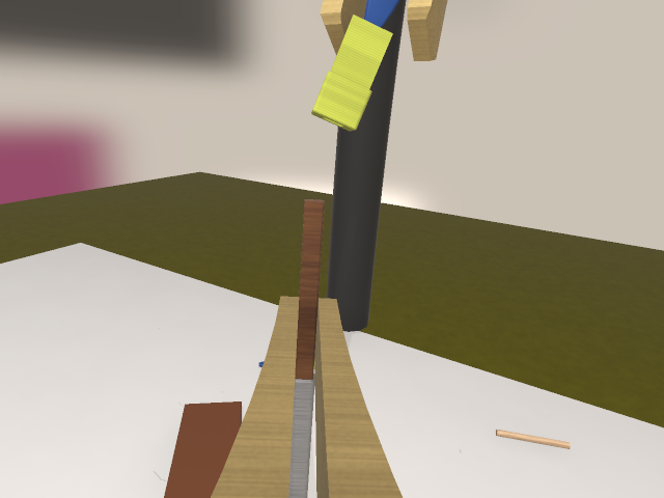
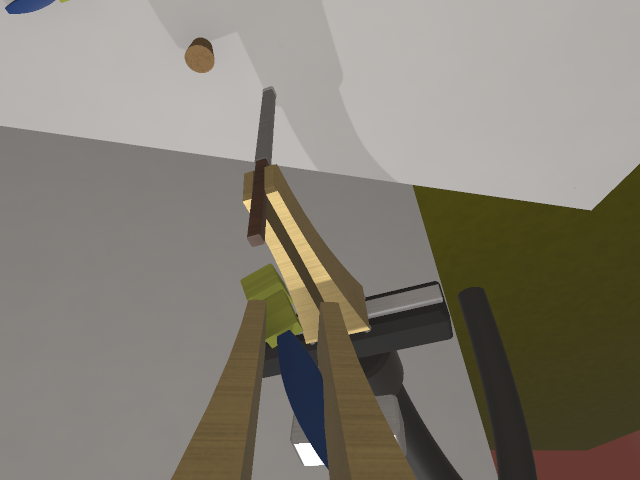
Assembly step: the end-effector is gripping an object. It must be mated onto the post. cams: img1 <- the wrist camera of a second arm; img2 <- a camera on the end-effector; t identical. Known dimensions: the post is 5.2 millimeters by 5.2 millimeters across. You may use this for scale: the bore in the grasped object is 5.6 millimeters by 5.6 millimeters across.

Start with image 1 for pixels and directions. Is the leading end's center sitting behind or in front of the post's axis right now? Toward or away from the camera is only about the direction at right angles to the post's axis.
In front

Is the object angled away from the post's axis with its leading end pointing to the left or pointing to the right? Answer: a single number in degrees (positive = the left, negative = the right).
+19

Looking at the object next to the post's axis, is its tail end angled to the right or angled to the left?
Right

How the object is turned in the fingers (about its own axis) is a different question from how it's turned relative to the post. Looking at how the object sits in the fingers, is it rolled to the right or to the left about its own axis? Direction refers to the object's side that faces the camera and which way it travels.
Right

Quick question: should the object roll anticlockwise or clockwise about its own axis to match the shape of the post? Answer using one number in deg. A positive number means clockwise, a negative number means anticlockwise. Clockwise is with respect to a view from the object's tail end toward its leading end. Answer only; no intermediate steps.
+2
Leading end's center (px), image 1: (332, 121)
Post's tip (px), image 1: (314, 200)
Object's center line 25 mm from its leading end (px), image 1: (373, 21)
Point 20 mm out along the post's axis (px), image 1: (319, 120)
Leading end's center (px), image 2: (262, 281)
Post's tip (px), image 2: (255, 240)
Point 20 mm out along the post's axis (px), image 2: (251, 282)
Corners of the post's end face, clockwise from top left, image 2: (246, 237), (259, 233), (265, 243), (252, 247)
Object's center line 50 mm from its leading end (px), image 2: (317, 414)
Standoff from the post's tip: 19.9 mm
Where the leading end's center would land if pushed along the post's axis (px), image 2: (265, 240)
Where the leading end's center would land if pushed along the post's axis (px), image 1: (327, 201)

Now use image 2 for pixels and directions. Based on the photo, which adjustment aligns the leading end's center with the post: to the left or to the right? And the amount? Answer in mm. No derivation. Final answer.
Left, 3.4 mm
